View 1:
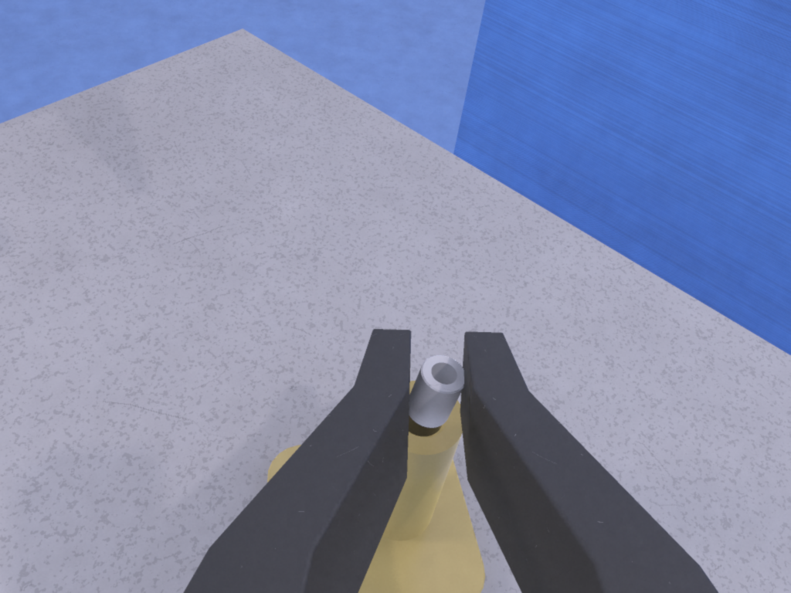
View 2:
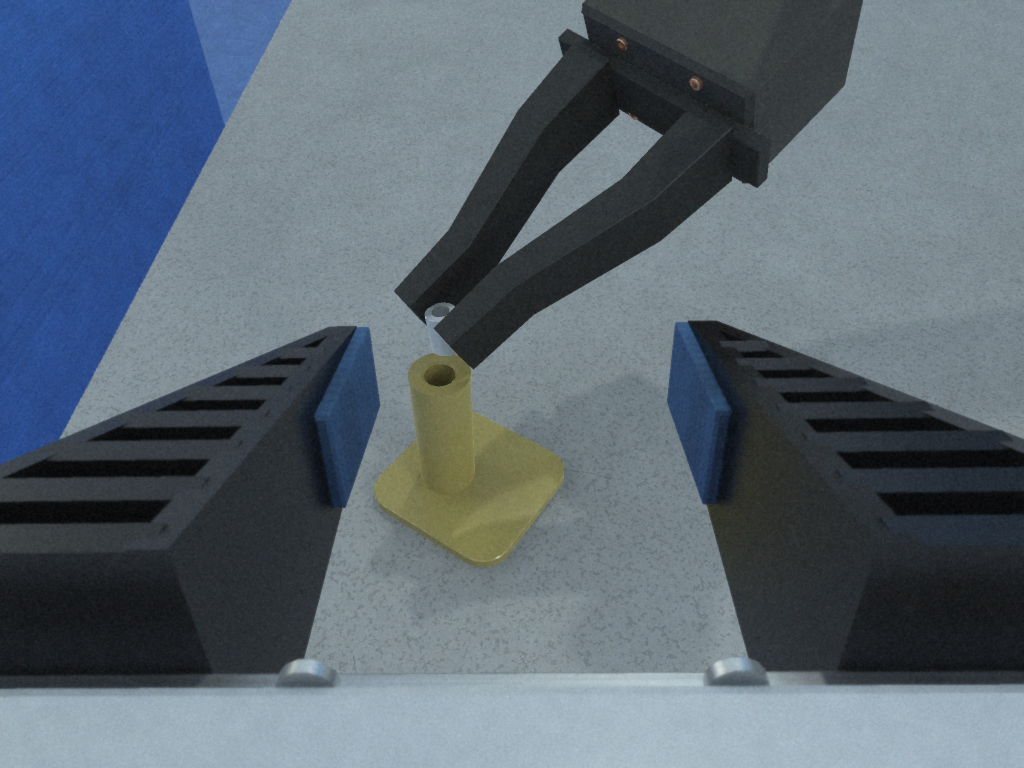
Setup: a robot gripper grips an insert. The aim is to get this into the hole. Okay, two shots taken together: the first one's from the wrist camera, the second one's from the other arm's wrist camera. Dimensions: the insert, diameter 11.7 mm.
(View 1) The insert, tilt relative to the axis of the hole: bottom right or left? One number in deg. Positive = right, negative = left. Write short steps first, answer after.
Bottom at (428, 408)
10 mm back along its center line: (437, 386)
If it were straight, that would be at (433, 387)
The difference has a component of 4.0 px right
At about 3.96 px/mm, that's 4.0 / 3.96 = 1.0 mm
Its rear end leans asin(1.0 / 10) = 6° that way, so its bottom points left
=> -6
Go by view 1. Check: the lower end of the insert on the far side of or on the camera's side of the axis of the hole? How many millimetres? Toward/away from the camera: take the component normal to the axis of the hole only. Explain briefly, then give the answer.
View 1: bottom at (428, 408), hole at (422, 416)
View 2: bottom at (447, 346), hole at (439, 373)
Let g be the gap along the axis, d the offset away from view 1's camera, and s the offset to the right in view 1
s ≈ 0.9 mm
In view 1 it looks 2.3 mm out along the axis: 0.53 g + 0.85 d = 2.3
In view 2 it looks 10.0 mm out along the axis: 0.72 g - 0.26 d + 0.65 s = 10.0
Solving: g = 11.5 mm, d = -4.4 mm
=> Camera's side, 4.4 mm
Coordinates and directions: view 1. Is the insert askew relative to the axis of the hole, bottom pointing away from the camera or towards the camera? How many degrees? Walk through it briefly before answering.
If it were straight, the insert would be seen about 33° from end-on
It's seen about 37° from end-on
Its rear end leans 37 - 33 = 4° away from the camera, so its bottom points towards the camera
=> Towards, 4 degrees
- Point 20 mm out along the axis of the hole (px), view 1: (432, 376)
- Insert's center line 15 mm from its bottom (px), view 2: (440, 313)
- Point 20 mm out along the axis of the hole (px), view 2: (436, 334)
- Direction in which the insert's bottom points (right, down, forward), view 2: [0.09, 0.74, 0.67]
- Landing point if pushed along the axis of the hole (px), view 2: (448, 368)
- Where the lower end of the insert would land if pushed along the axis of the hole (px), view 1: (422, 430)
